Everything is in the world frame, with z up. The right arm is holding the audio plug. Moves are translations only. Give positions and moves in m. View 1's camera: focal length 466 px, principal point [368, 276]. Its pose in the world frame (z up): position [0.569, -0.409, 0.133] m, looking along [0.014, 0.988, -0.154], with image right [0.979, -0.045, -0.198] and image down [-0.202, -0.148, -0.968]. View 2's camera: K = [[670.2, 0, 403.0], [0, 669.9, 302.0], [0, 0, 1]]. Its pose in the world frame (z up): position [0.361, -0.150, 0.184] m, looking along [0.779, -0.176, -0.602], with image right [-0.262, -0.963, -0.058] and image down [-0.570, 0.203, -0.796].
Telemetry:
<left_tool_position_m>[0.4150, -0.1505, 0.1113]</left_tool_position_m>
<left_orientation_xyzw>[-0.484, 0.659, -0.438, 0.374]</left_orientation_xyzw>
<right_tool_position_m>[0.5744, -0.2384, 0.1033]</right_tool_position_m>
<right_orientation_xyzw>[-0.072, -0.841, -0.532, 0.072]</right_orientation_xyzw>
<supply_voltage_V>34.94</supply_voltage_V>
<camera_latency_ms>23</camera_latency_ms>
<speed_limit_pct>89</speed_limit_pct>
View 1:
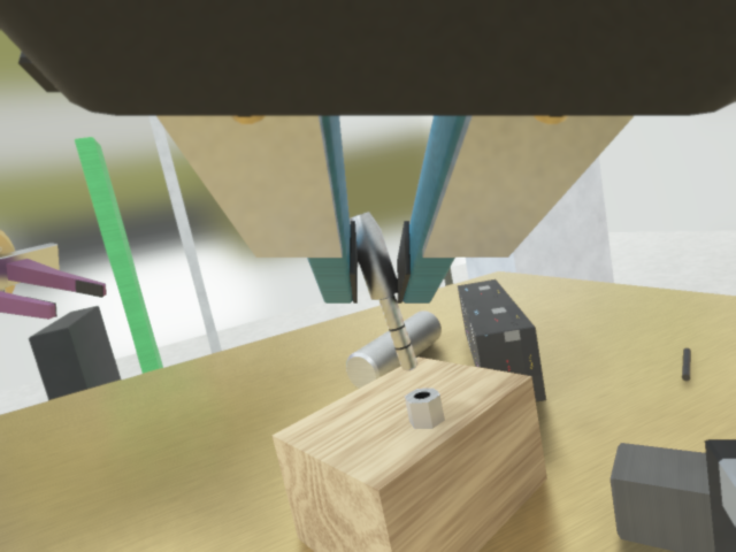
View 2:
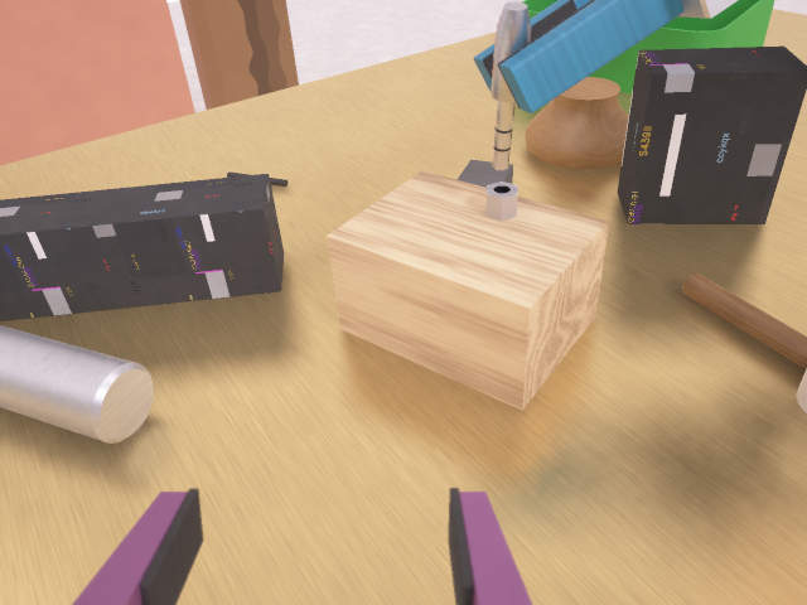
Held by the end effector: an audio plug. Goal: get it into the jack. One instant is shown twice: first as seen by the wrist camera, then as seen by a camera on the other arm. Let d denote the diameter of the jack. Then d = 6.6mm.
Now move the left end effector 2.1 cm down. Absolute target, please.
[0.4150, -0.1505, 0.0903]
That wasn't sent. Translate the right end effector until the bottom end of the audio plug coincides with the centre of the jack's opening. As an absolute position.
[0.5765, -0.2404, 0.0927]
